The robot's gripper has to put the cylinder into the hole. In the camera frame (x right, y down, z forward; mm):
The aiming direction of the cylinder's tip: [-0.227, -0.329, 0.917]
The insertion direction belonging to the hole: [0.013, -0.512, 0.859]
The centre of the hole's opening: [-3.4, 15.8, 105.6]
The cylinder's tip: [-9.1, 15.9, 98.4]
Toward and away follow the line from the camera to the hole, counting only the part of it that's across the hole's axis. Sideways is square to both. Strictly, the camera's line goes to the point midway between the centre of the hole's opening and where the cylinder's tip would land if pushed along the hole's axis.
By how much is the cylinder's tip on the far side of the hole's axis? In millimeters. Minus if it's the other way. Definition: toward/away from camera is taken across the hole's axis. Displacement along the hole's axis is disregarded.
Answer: -3
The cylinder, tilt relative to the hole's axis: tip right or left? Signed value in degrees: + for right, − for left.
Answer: -13
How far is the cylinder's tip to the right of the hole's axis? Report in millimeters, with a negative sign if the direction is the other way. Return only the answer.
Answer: -6
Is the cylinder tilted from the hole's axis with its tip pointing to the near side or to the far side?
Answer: Far side
